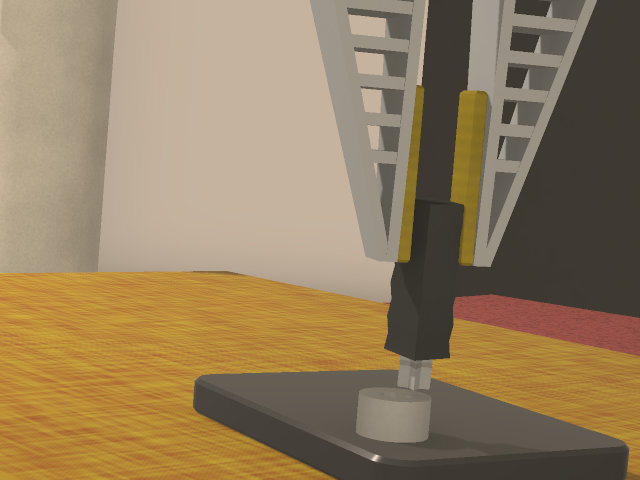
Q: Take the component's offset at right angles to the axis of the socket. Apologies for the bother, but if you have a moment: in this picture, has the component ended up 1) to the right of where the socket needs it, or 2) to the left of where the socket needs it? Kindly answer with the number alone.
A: 1
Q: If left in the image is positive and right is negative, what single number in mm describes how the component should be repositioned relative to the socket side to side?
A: +2.9 mm
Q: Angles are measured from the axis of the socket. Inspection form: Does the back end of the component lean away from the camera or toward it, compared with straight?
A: The back end leans 4° toward the camera.
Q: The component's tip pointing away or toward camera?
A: away
